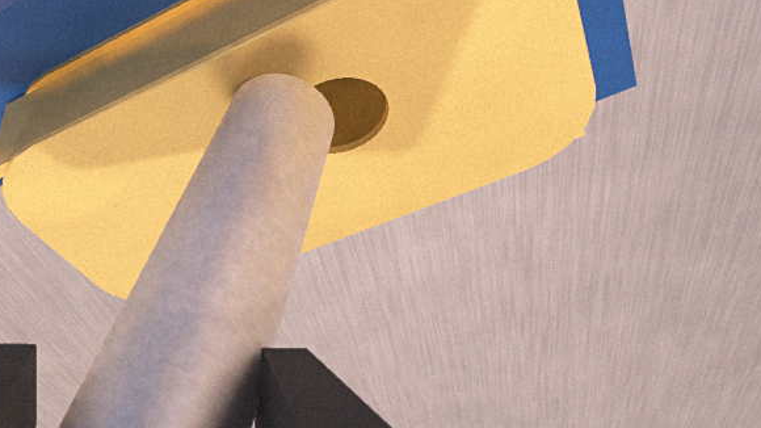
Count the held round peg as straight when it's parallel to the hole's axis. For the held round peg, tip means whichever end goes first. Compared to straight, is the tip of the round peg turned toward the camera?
No
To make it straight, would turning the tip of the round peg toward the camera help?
Yes
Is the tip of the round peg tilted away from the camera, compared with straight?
Yes
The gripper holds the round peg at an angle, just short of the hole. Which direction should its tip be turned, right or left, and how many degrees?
Left, 19 degrees
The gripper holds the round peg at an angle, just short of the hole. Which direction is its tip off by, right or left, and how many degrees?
Right, 19 degrees
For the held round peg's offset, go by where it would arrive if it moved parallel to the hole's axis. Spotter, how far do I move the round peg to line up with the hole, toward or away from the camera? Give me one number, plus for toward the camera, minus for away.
-10 mm
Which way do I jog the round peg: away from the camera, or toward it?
away
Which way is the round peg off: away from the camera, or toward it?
toward
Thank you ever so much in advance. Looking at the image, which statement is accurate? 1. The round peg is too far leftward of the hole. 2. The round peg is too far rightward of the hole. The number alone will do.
1
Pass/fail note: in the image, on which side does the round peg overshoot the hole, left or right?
Left
